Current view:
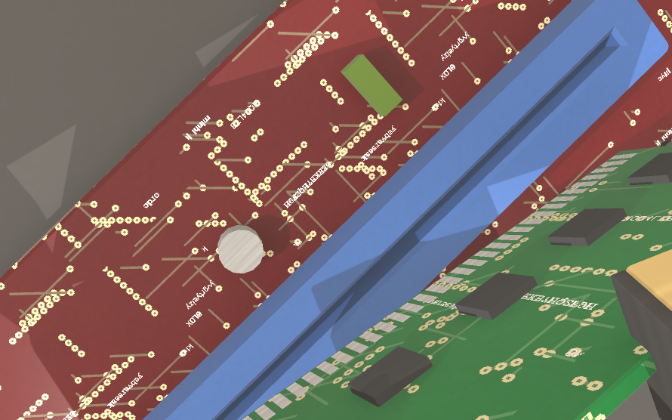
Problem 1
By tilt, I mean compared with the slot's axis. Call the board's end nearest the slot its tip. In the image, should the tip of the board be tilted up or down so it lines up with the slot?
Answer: up

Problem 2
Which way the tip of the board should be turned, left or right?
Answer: It should be turned to the right.

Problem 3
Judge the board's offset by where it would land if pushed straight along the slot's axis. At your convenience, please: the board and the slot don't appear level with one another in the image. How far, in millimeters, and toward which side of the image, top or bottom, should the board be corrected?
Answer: Toward the top, 3 mm

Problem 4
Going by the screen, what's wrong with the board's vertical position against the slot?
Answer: It's low

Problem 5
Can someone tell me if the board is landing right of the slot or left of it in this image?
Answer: It's landing left of it.

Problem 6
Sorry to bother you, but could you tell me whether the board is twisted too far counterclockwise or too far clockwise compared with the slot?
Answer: Clockwise

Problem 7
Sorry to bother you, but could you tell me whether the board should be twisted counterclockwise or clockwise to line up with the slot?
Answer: Counterclockwise

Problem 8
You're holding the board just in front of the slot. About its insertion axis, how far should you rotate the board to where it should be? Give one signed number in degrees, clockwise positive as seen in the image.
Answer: -18°
